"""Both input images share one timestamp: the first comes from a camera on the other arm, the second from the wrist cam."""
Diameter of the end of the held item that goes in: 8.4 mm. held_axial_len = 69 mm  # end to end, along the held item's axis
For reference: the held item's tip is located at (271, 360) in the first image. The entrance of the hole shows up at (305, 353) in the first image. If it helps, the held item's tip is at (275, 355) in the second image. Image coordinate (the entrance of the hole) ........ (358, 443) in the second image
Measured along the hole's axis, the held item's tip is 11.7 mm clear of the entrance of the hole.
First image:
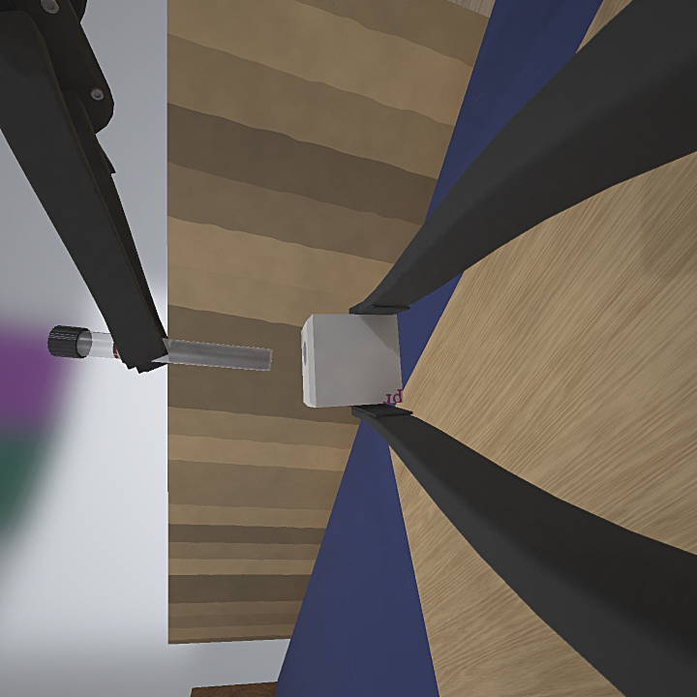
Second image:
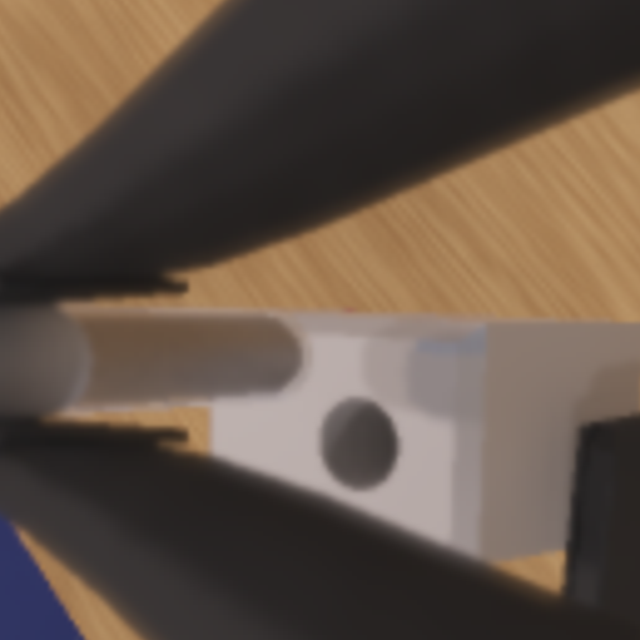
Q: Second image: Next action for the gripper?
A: Swing the held item's tail end 7 deg away from the camera, pivoting on its leading end. Move the held item 9 mm down in the image. Then slide it straight in.
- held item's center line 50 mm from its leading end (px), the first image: (122, 346)
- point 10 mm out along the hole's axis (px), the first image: (276, 353)
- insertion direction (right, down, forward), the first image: [0.97, -0.02, 0.24]
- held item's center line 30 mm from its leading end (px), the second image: (78, 359)
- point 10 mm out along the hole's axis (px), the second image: (294, 449)
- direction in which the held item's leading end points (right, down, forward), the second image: [0.66, 0.01, 0.75]
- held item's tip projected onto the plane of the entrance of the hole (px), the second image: (350, 353)
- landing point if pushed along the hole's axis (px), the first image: (302, 359)
